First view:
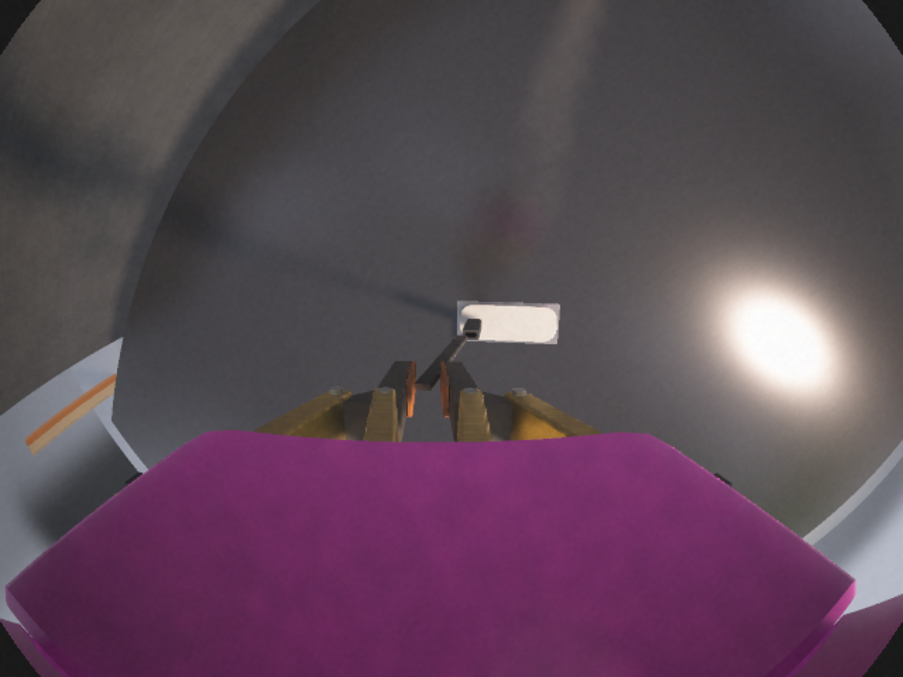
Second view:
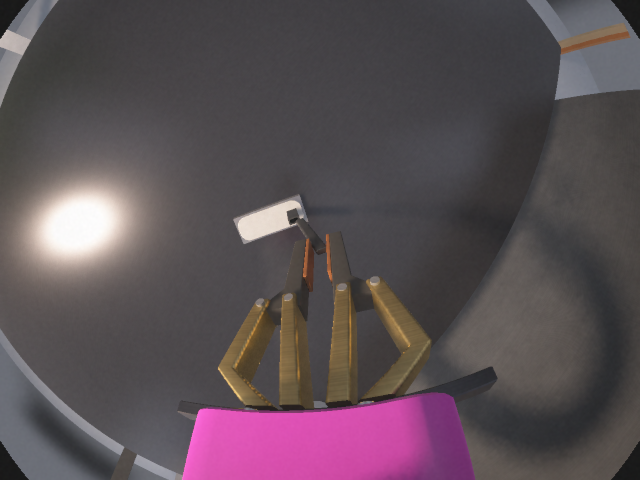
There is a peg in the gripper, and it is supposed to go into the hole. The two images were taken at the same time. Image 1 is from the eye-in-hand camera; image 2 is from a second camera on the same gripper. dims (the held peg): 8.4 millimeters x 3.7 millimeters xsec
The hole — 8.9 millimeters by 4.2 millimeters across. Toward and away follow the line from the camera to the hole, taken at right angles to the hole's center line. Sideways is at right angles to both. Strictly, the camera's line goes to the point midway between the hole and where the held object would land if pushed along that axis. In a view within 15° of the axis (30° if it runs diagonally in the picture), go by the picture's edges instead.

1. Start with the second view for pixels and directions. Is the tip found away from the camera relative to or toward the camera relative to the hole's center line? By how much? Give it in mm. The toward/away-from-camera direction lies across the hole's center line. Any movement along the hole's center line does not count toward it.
toward, 0.3 mm
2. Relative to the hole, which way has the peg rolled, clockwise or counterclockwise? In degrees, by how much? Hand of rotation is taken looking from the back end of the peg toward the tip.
Unclear from this view: probably between 12 degrees clockwise and 16 degrees counterclockwise. I'd look again from closer, or from another side.
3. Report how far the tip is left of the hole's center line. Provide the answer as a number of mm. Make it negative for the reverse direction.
-5.1
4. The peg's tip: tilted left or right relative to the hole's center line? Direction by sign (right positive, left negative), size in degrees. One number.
-5
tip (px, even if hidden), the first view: [461, 337]
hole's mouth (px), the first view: [470, 334]
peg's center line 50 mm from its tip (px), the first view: [441, 362]
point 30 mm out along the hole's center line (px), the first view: [465, 348]
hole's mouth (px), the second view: [294, 220]
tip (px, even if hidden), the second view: [299, 220]
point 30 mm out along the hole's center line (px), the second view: [296, 229]
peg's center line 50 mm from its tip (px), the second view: [311, 235]
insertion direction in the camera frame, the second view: [-0.17, -0.33, 0.93]
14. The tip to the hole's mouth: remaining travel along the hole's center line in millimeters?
Hard to tell from this far: probably 0 to 19 mm. A closer look would help.
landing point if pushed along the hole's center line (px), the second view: [299, 218]
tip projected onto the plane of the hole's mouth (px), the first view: [463, 334]
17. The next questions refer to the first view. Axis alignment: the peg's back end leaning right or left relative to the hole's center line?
left
